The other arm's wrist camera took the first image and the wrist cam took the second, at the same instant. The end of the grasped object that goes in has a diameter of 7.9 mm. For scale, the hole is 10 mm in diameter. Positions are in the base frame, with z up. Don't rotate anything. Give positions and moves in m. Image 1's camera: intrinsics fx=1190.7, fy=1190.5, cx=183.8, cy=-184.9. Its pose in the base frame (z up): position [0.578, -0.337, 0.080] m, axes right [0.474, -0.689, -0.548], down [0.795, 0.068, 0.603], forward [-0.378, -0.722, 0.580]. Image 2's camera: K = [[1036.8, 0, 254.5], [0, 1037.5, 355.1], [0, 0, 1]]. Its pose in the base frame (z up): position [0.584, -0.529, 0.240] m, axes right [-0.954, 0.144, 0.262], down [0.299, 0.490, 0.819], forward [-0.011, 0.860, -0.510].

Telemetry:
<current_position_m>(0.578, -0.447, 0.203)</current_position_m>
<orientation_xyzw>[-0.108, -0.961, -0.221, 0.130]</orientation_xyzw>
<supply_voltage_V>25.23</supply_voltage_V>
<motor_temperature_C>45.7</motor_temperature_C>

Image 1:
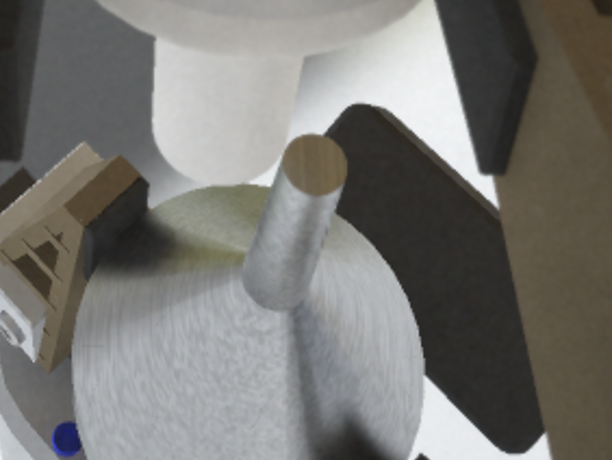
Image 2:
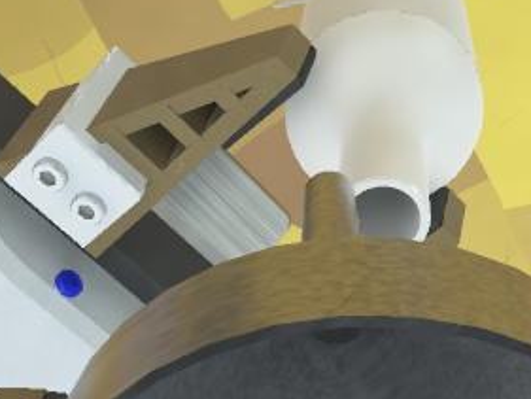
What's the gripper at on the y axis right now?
-0.447 m
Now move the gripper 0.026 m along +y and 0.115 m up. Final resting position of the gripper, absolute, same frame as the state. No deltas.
(0.578, -0.421, 0.318)
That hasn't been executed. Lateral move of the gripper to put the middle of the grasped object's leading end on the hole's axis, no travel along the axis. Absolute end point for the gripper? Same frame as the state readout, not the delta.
(0.573, -0.441, 0.208)
